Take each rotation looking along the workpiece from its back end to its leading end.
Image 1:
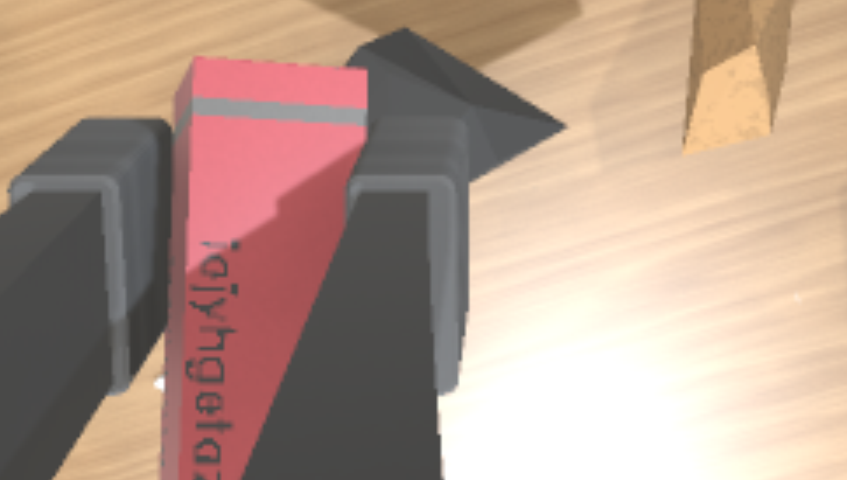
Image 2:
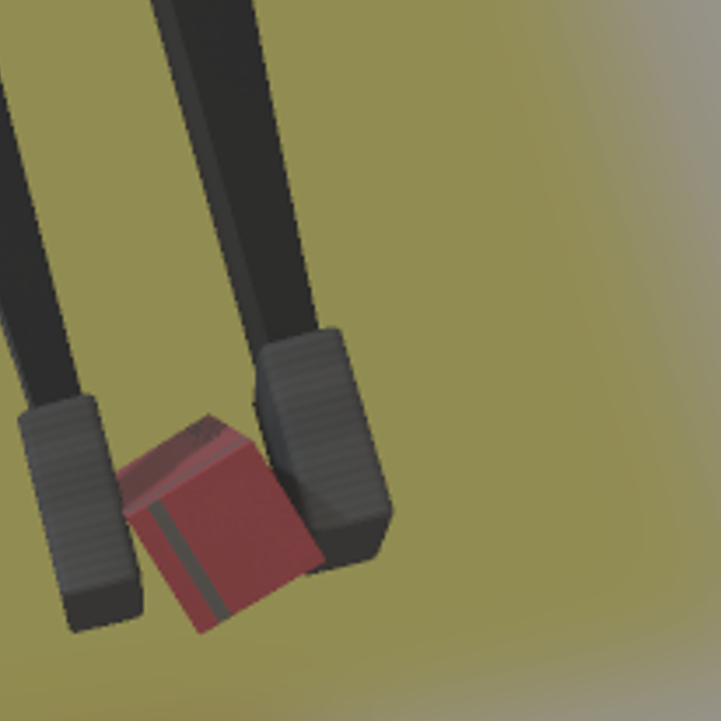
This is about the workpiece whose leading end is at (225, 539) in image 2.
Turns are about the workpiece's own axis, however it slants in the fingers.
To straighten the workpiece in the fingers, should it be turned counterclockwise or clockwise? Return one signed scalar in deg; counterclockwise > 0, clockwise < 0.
+17.9
